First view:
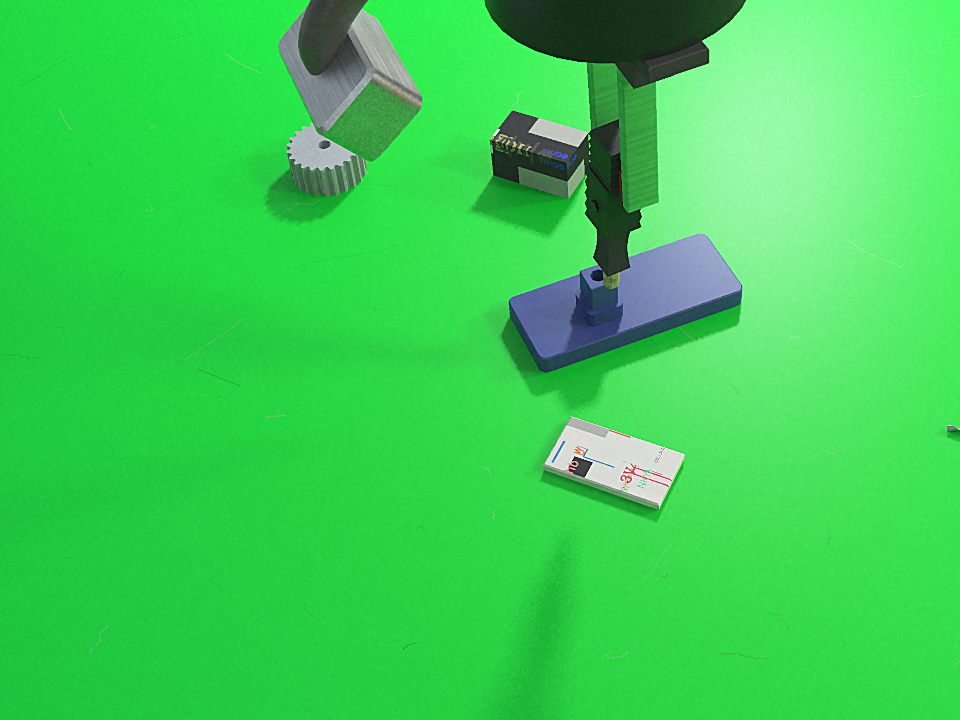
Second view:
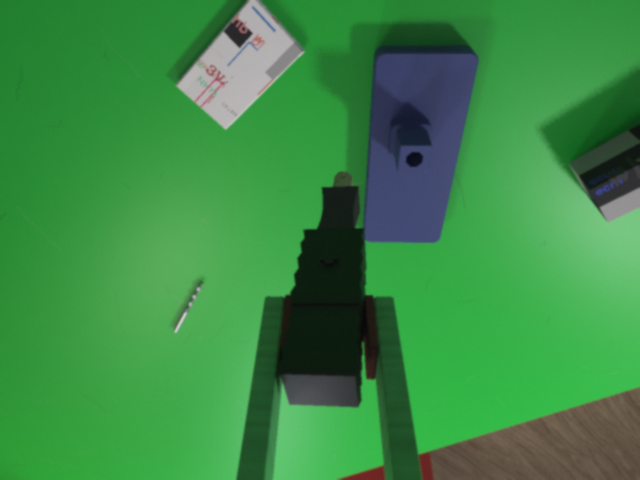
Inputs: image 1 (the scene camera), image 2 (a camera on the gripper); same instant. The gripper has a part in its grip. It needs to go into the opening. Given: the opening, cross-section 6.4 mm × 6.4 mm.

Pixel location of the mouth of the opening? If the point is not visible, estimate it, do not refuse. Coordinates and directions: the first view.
(598, 275)
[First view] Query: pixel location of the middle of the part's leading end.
(610, 283)
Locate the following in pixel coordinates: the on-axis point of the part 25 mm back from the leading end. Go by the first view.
(612, 239)
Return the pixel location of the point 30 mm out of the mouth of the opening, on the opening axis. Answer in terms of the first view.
(596, 222)
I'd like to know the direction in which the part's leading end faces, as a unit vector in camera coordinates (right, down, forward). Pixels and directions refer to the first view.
[0.05, 0.61, 0.79]
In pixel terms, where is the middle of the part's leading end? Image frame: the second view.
(343, 178)
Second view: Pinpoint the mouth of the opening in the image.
(414, 159)
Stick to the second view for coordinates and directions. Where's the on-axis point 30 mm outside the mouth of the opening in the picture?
(426, 205)
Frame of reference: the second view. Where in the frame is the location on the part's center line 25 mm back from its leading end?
(338, 226)
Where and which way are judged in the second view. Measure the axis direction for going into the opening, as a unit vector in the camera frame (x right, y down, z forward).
[0.04, -0.64, 0.76]
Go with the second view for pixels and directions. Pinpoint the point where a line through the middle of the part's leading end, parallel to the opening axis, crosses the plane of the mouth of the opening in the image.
(343, 143)
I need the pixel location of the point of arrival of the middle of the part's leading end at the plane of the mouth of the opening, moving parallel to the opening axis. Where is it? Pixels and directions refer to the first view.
(611, 325)
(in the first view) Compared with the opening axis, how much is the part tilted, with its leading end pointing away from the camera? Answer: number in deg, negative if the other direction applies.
3
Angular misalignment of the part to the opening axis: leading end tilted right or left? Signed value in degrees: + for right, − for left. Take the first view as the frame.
-2
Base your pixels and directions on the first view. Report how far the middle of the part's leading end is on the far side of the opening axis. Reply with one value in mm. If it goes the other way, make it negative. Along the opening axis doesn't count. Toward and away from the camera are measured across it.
-27.5
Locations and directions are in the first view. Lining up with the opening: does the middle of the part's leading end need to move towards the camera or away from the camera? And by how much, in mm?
27.5 mm away
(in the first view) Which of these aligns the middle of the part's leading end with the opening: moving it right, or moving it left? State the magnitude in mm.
4.8 mm left
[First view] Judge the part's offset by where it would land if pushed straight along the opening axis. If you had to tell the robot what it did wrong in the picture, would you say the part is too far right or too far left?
I'd say it's too far right.
